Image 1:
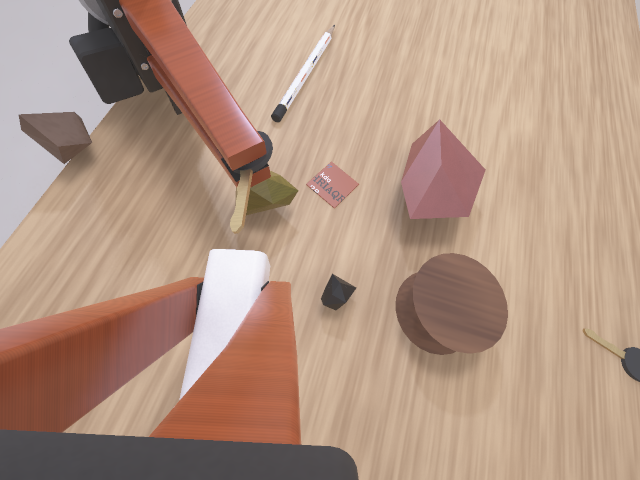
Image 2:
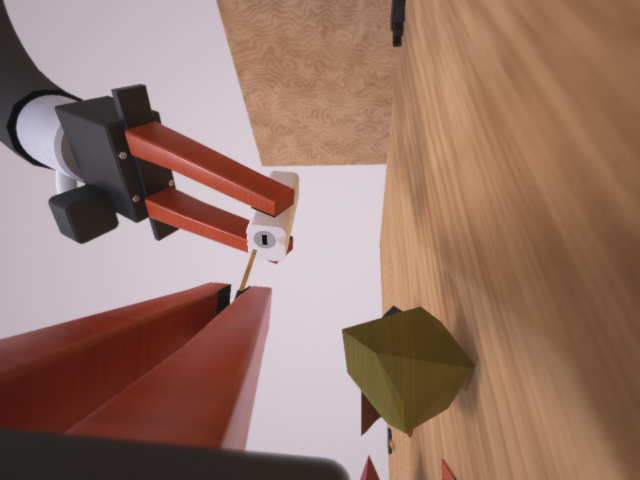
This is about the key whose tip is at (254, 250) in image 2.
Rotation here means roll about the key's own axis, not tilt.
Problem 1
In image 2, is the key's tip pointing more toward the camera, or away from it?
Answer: Away
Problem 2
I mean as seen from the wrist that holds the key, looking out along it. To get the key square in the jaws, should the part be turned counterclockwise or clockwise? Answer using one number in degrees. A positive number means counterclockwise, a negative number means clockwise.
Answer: 17.5
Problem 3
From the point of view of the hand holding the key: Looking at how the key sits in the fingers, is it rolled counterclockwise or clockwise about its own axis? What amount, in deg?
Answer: Clockwise, 17.5 deg
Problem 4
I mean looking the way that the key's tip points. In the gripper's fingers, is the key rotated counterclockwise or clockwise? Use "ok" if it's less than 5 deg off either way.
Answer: Clockwise
